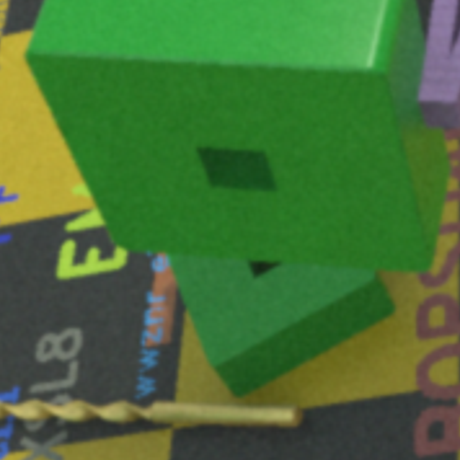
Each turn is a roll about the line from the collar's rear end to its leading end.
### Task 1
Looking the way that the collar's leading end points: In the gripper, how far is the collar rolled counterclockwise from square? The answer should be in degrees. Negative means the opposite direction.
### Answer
4
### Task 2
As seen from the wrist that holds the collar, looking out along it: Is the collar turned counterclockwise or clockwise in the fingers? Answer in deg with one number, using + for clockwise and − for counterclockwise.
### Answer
-4
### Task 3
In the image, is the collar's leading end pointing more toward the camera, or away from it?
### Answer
toward
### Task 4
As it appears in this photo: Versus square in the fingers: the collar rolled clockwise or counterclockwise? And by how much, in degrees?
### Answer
clockwise, 4°
